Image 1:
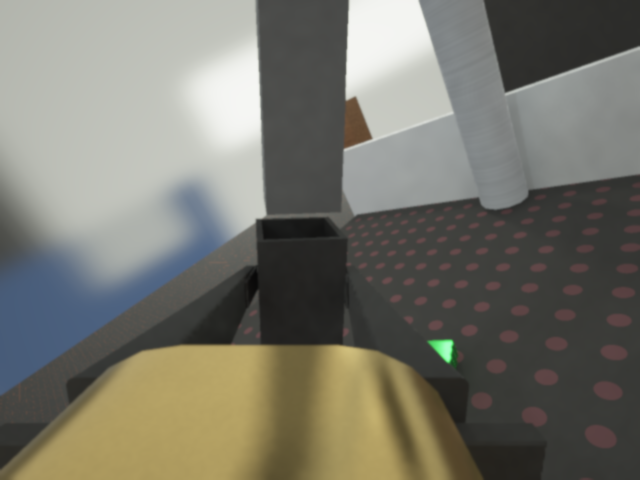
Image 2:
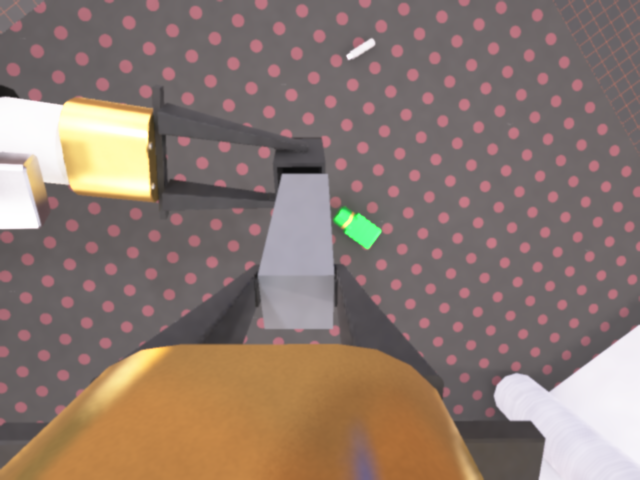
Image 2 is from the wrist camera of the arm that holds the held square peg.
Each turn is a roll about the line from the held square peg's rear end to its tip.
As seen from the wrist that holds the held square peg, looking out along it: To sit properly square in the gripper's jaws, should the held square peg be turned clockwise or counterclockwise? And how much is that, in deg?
0 degrees
